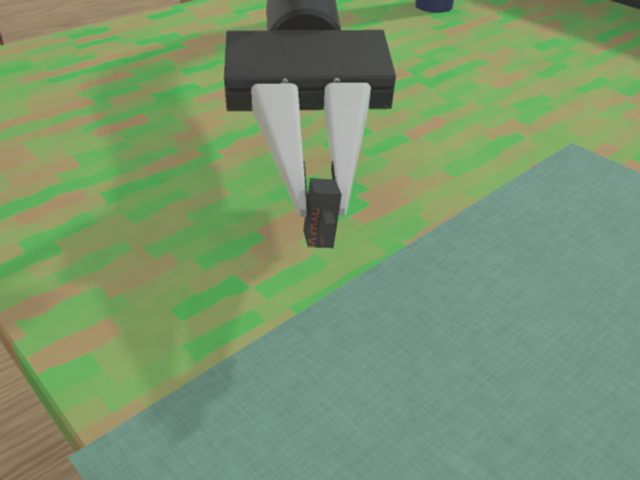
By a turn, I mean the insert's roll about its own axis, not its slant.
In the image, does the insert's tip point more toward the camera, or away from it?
toward
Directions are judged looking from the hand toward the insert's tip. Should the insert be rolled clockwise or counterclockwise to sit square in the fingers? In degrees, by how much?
clockwise, 7 deg
